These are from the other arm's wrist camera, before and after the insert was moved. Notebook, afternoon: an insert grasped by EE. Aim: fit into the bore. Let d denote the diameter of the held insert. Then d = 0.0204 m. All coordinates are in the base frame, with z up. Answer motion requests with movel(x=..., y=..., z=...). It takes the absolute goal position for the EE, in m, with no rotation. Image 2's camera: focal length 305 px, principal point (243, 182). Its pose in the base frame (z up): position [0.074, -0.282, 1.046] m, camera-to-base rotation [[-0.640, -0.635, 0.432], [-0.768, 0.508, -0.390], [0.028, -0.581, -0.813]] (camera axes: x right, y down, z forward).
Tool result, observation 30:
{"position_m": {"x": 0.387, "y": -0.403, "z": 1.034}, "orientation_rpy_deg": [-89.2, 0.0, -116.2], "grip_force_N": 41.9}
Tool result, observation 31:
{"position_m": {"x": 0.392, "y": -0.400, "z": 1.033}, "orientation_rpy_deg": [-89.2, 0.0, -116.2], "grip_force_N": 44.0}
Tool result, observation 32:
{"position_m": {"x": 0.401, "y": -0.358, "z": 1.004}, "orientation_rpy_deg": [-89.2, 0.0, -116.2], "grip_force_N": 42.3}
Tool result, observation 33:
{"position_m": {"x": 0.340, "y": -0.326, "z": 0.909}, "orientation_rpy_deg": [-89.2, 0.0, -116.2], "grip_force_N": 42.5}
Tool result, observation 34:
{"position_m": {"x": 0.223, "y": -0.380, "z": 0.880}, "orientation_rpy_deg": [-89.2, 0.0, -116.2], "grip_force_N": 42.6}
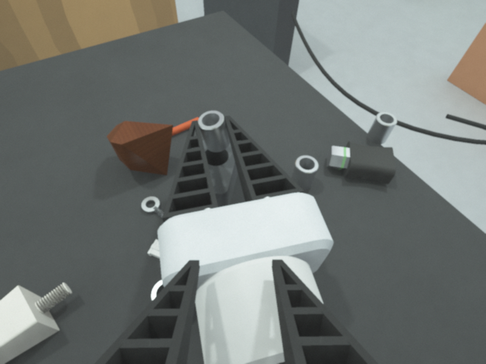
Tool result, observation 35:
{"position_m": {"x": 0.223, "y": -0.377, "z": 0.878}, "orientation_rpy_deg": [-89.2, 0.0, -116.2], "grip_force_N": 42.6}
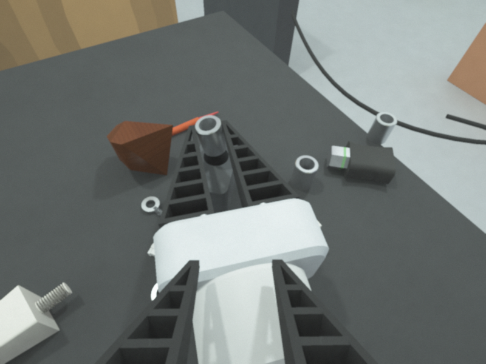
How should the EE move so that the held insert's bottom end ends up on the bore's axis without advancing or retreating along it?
movel(x=0.221, y=-0.376, z=0.878)

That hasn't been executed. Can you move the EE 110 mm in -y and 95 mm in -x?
movel(x=0.128, y=-0.487, z=0.878)

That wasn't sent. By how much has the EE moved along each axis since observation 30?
{"x": -0.164, "y": 0.026, "z": -0.156}

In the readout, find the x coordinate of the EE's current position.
0.223
